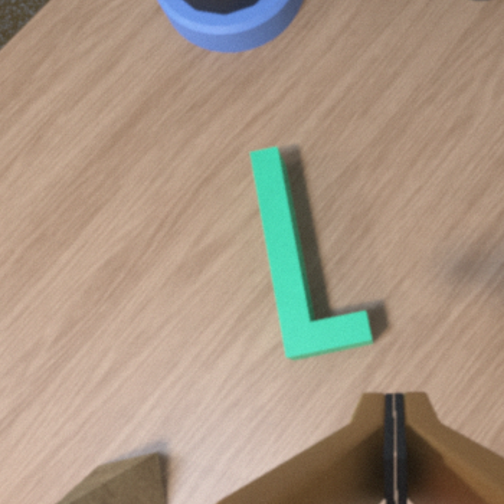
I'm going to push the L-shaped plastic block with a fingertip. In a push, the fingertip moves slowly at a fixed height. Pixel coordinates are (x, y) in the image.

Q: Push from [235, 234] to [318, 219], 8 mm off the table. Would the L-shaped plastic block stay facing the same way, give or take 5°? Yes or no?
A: No
